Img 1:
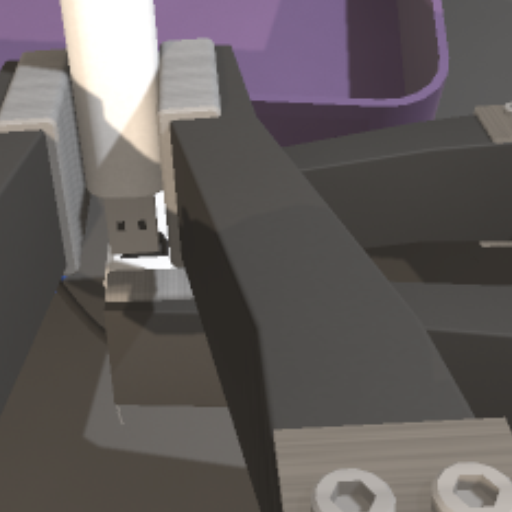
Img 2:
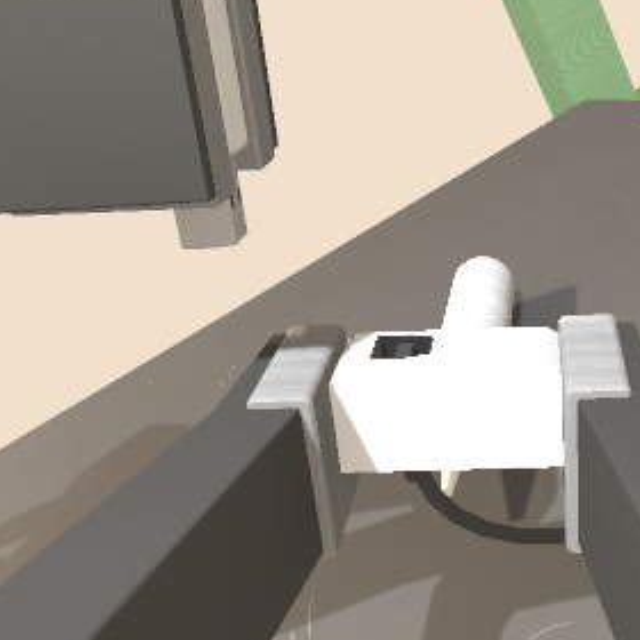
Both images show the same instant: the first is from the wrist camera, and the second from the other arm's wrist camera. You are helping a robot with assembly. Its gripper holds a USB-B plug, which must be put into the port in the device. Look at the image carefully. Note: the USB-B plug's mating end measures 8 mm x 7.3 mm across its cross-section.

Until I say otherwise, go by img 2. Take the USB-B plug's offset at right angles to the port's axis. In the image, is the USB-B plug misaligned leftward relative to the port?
Yes
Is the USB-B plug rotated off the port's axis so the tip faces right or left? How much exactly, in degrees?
0.0 deg
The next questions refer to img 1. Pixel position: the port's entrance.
(145, 244)
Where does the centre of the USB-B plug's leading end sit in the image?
(135, 242)
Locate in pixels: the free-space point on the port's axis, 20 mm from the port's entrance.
(135, 158)
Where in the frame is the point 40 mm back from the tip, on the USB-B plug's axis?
(109, 20)
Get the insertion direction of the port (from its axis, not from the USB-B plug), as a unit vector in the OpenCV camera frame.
[0.08, 0.87, 0.48]
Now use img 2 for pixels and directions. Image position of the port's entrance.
(402, 346)
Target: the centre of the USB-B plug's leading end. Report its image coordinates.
(216, 240)
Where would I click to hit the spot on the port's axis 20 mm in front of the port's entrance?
(388, 209)
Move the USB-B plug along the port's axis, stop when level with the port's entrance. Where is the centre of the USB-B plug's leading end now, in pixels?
(238, 354)
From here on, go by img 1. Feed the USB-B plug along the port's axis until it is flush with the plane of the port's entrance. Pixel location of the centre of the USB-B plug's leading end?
(144, 320)
